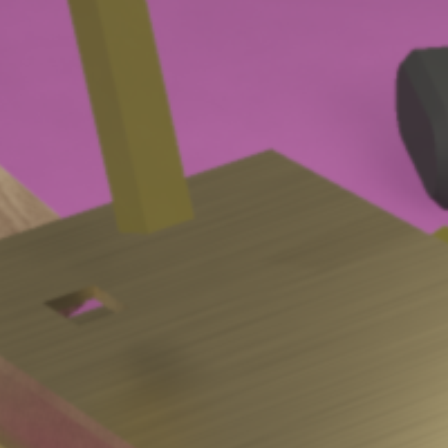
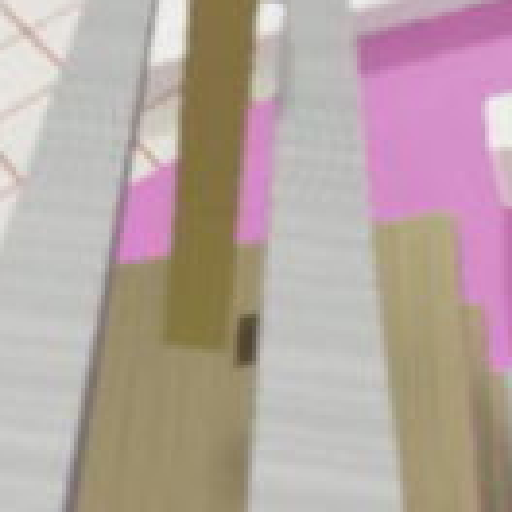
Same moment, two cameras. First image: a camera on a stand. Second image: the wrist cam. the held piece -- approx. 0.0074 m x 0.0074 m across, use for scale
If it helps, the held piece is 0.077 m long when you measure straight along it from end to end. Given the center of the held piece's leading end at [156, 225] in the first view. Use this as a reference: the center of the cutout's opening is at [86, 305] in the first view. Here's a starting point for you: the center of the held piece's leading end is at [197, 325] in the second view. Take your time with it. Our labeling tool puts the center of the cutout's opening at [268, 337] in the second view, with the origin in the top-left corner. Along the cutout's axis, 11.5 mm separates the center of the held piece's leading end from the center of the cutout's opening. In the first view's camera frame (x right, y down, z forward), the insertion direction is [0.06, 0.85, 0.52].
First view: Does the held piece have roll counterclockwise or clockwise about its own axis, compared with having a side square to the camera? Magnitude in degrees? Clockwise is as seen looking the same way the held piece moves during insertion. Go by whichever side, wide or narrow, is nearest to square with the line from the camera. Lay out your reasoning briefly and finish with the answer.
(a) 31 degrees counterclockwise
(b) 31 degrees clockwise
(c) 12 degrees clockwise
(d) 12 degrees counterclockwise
Across its tip, its midline runs from [133, 233] to [179, 217]
Square to the camera, that would run from [129, 231] to [183, 219]
So it's rolled about 31° counterclockwise
So: a

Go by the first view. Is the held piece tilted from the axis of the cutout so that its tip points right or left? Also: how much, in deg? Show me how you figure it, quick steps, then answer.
Tip at [156, 225]
20 mm back along its center line: [123, 78]
If it were straight, that would be at [155, 86]
The difference has a component of 30.9 px left
At about 7.73 px/mm, that's 30.9 / 7.73 = 4.0 mm
Its upper end leans asin(4.0 / 20) = 12° that way, so its tip points right
So: right, 12 degrees

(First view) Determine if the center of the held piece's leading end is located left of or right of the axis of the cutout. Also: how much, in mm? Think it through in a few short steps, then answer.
Tip at [156, 225], cutout at [86, 305]
Gap along the axis ≈ 11.5 mm
Pushed straight in, it lands at [157, 302]
Its miss has a component of 71.3 px right
Scale that way ≈ 7.49 px/mm
Offset = 71.3 / 7.49 = 9.5 mm
So: right, 9.5 mm

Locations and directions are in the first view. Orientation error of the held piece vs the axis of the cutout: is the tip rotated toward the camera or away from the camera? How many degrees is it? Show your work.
If it were straight, the held piece would be seen about 64° from end-on
It's seen about 80° from end-on
Its upper end leans 80 - 64 = 16° away from the camera, so its tip points toward the camera
So: toward, 16 degrees
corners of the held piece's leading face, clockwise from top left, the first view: [118, 232], [164, 216], [194, 218], [148, 233]
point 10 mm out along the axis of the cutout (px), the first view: [84, 238]
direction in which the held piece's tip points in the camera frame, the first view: [0.24, 0.94, 0.24]
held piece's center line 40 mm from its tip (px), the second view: [219, 53]
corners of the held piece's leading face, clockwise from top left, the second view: [168, 298], [230, 306], [226, 353], [162, 344]
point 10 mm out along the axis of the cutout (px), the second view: [245, 277]
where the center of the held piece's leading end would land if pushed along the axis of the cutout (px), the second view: [224, 393]
